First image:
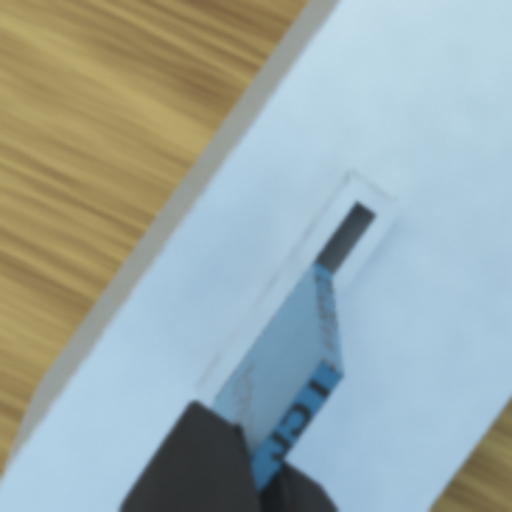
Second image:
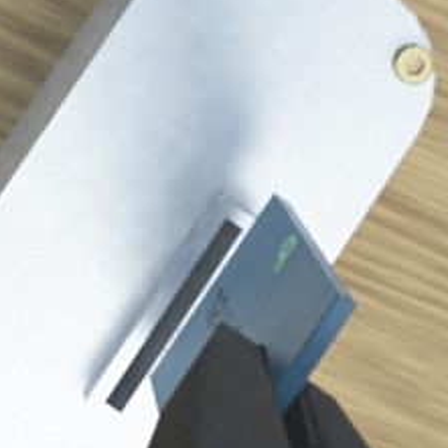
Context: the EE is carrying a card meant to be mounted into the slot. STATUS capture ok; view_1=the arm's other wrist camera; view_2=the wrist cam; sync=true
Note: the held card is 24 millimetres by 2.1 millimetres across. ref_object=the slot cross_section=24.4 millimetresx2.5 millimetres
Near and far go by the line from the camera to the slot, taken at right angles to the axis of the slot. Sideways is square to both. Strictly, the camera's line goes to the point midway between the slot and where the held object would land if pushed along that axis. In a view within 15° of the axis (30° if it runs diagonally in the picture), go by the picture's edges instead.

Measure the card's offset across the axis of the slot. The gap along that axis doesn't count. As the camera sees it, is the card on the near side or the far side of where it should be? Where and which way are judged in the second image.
the near side
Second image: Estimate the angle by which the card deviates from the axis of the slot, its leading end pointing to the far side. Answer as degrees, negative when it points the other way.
-3
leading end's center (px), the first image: [250, 368]
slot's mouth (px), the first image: [295, 307]
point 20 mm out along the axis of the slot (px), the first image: [298, 380]
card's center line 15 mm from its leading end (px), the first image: [247, 421]
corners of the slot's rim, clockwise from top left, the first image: [356, 200], [377, 214], [234, 413], [214, 399]
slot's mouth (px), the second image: [174, 315]
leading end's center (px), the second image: [218, 288]
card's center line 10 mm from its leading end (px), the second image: [233, 322]
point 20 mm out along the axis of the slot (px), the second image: [196, 379]
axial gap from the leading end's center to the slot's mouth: 5 mm
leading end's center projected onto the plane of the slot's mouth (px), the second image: [212, 274]
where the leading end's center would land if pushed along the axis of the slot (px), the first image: [250, 350]
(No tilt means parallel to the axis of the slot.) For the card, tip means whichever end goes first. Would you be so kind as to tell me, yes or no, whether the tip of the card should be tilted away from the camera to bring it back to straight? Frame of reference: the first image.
No
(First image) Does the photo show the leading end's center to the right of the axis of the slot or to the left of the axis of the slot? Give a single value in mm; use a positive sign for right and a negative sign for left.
-4
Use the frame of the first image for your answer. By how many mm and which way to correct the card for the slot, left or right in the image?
4 mm right
